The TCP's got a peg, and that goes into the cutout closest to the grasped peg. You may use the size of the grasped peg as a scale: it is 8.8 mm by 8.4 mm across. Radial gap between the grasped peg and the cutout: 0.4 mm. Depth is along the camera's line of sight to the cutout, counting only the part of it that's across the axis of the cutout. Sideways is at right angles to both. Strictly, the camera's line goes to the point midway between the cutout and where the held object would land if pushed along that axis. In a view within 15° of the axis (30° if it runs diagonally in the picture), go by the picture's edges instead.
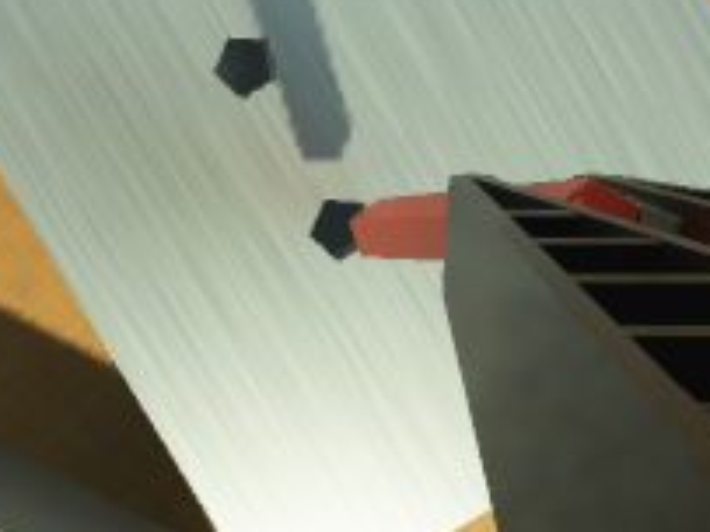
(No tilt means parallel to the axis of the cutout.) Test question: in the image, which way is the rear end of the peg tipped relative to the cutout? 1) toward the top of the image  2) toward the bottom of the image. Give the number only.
1
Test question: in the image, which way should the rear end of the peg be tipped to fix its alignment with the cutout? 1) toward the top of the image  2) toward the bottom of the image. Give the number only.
2
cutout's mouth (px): (342, 227)
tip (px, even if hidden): (378, 230)
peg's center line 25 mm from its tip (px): (433, 229)
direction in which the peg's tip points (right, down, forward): [-0.01, 0.02, 1.00]
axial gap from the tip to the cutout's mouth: 14.3 mm
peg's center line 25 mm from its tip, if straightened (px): (431, 253)
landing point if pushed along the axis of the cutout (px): (353, 220)
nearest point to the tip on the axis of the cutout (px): (366, 239)
